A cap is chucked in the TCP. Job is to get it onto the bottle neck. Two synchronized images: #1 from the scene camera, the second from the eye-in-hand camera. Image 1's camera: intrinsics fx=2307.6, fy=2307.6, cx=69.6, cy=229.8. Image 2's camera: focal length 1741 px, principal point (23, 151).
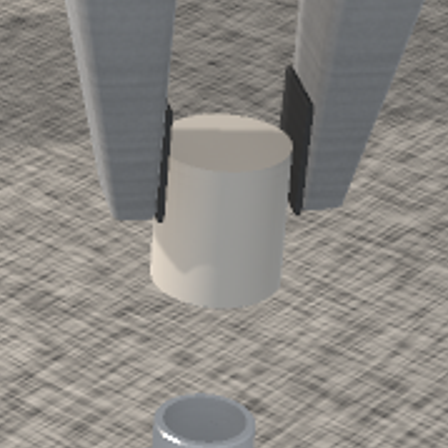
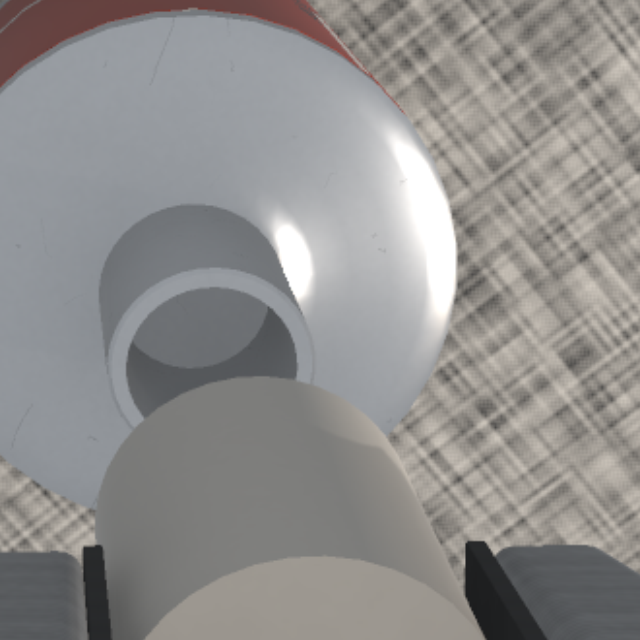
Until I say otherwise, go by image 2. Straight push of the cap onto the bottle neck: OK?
Yes. It's lined up and straight, so slide it straight on.
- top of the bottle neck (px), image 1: (204, 419)
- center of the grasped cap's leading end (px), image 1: (215, 277)
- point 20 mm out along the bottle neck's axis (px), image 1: (212, 317)
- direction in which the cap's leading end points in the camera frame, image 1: [-0.03, 0.88, 0.47]
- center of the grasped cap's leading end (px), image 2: (252, 522)
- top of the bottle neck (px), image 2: (211, 368)
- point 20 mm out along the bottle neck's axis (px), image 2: (239, 474)
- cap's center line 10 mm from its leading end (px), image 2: (273, 597)
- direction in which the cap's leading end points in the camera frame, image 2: [0.00, -0.26, 0.96]
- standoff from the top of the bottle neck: 28 mm
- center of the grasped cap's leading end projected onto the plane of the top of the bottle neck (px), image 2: (211, 366)
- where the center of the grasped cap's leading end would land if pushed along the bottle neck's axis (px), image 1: (205, 419)
